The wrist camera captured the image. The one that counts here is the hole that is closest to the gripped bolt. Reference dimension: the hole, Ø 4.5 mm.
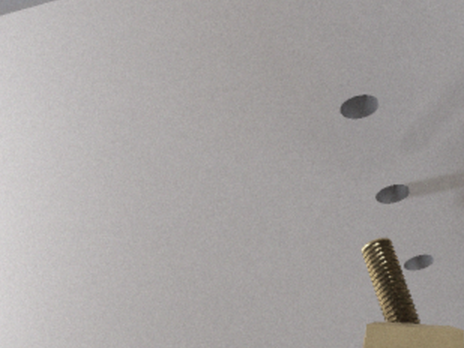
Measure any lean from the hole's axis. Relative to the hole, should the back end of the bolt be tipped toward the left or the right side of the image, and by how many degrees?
Toward the left side, 6 degrees
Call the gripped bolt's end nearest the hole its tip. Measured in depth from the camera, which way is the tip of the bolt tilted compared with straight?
Toward the camera
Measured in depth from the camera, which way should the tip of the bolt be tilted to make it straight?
Away from the camera
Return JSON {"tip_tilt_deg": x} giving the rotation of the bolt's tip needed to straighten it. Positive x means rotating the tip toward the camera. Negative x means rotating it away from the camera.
{"tip_tilt_deg": -4}
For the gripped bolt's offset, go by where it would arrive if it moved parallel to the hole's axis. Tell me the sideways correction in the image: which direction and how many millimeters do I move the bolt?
Right, 3.5 mm
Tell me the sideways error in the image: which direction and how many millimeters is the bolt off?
Left, 3.5 mm
